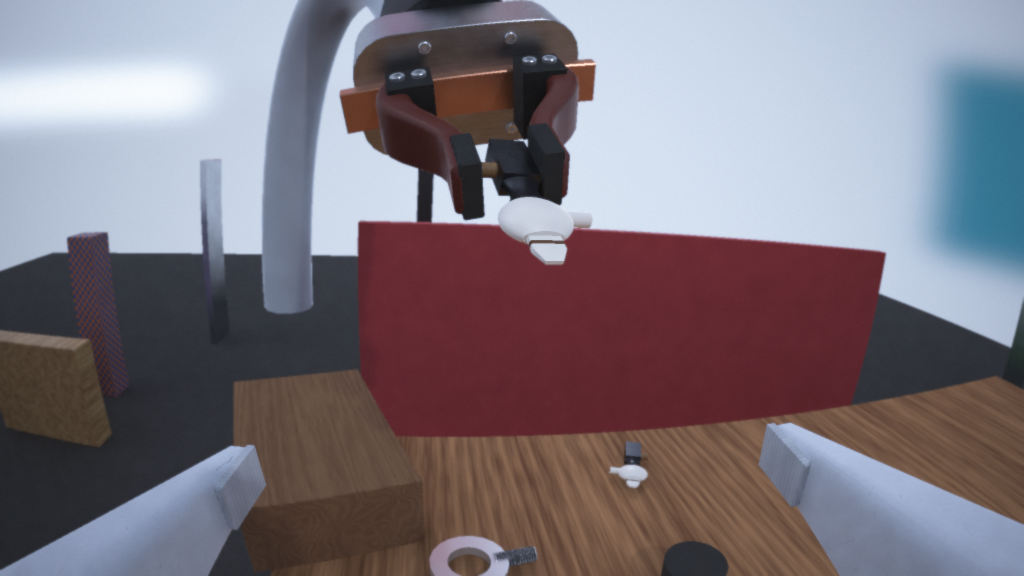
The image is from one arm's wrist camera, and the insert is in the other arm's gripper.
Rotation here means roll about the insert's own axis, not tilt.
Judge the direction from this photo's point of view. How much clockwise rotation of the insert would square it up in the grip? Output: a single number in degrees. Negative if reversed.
-13
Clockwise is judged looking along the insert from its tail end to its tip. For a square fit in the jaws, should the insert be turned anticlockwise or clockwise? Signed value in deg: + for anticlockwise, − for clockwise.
-13
